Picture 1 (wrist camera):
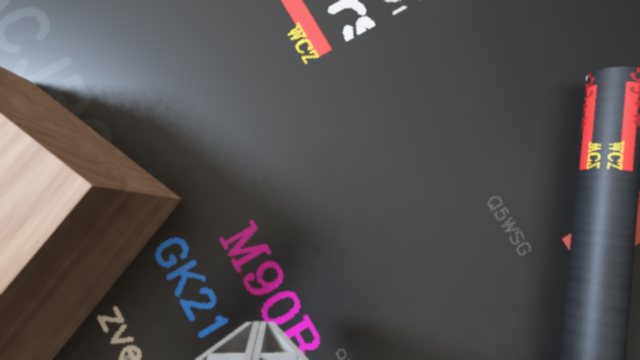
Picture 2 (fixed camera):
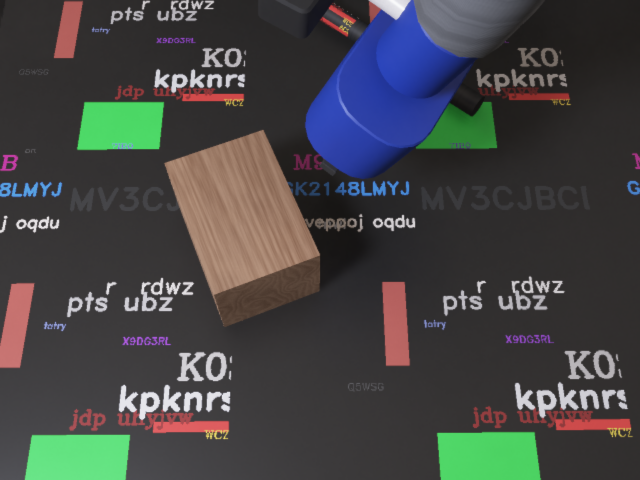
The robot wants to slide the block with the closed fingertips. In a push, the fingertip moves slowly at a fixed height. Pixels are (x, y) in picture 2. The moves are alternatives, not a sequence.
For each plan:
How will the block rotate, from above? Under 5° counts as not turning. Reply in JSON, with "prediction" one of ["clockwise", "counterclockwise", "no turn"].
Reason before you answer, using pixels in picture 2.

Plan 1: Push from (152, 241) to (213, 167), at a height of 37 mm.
Center of mass: (243, 228)
Looking along the push, its line passes 36 mm left of the center of mass.
Pushing on the left turns it clockwise.
Answer: {"prediction": "clockwise"}

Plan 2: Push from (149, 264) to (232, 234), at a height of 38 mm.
Center of mass: (243, 228)
Looking along the push, its line passes 7 mm right of the center of mass.
Pushing on the right turns it counterclockwise.
Answer: {"prediction": "counterclockwise"}

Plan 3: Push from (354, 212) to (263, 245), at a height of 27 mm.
Center of mass: (243, 228)
Looking along the push, its line passes 16 mm left of the center of mass.
Pushing on the left turns it clockwise.
Answer: {"prediction": "clockwise"}

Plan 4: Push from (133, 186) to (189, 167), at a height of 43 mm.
Center of mass: (243, 228)
Looking along the push, its line passes 44 mm left of the center of mass.
Pushing on the left turns it clockwise.
Answer: {"prediction": "clockwise"}

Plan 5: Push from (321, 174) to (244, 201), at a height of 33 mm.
Center of mass: (243, 228)
Looking along the push, its line passes 14 mm right of the center of mass.
Pushing on the right turns it counterclockwise.
Answer: {"prediction": "counterclockwise"}

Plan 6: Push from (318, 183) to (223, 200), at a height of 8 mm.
Center of mass: (243, 228)
Looking along the push, its line passes 32 mm right of the center of mass.
Pushing on the right turns it counterclockwise.
Answer: {"prediction": "counterclockwise"}
